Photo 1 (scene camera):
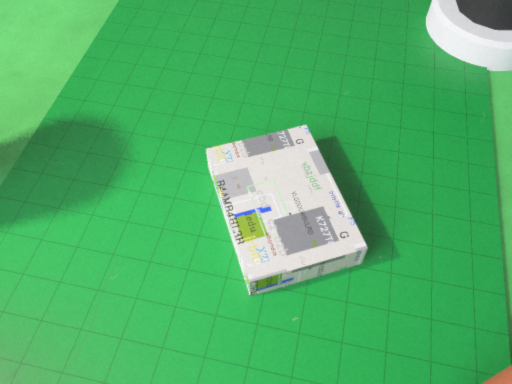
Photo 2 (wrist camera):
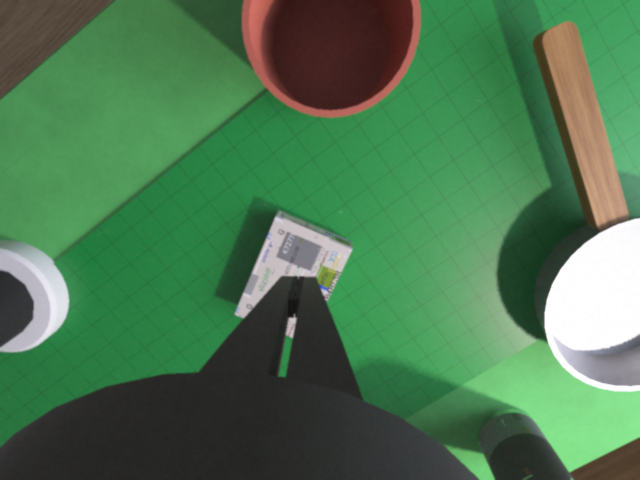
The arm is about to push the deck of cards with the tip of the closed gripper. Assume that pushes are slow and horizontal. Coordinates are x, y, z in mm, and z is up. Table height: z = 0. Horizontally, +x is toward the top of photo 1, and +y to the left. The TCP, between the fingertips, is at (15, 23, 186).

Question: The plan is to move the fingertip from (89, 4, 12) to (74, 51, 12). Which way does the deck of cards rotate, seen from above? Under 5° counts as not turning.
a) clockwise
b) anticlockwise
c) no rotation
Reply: c
